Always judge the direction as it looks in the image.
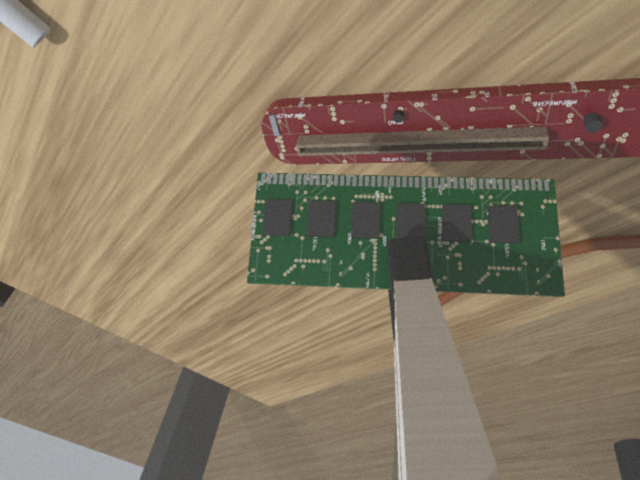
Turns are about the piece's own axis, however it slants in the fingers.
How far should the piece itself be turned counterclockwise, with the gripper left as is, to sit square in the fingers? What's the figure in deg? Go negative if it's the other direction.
4

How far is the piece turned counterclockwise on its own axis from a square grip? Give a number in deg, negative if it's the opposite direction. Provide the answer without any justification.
-4

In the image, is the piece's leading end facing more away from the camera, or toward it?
away
